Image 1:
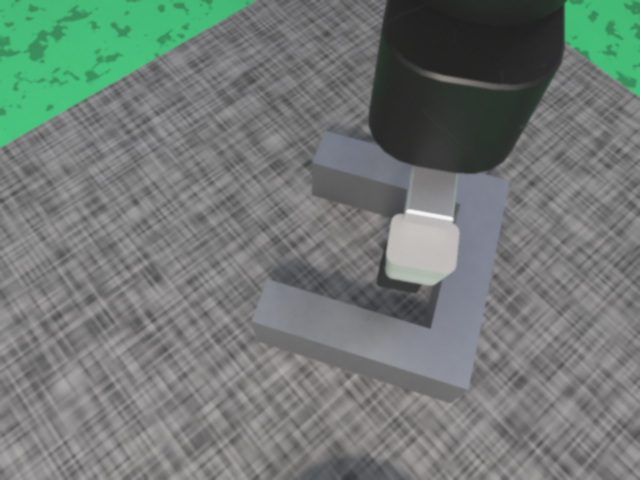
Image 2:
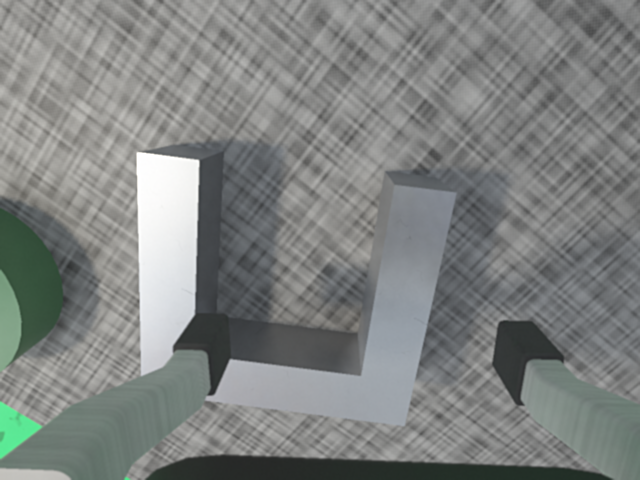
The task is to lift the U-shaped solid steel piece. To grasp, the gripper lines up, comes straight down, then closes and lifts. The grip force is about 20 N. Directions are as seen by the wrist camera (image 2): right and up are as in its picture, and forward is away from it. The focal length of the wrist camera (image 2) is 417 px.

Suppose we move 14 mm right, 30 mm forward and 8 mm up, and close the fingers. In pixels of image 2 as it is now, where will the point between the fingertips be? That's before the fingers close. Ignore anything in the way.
(393, 295)

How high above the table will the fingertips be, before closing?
8 mm

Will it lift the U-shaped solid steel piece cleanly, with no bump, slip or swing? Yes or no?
Yes

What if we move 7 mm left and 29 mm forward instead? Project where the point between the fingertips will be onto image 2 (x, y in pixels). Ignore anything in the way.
(332, 319)

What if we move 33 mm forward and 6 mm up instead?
(351, 302)

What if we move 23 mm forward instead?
(353, 323)

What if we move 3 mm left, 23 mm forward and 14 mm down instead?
(344, 366)

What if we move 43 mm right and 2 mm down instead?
(515, 347)

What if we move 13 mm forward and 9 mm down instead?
(356, 360)
